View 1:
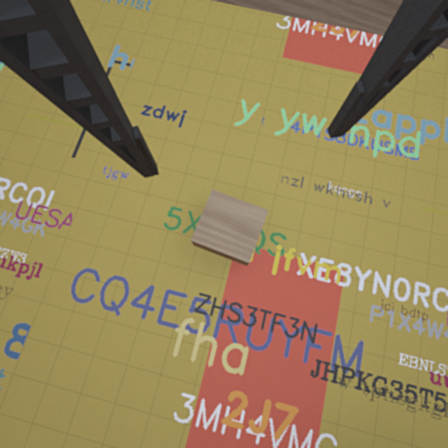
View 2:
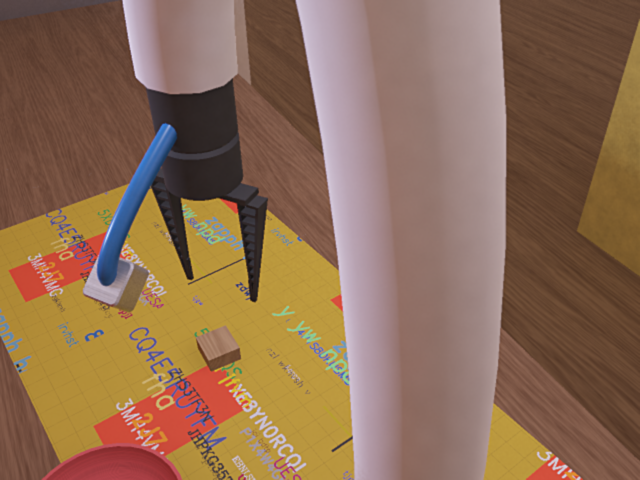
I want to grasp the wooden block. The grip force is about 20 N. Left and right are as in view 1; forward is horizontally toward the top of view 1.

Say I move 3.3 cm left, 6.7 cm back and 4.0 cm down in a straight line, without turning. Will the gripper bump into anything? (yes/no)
no
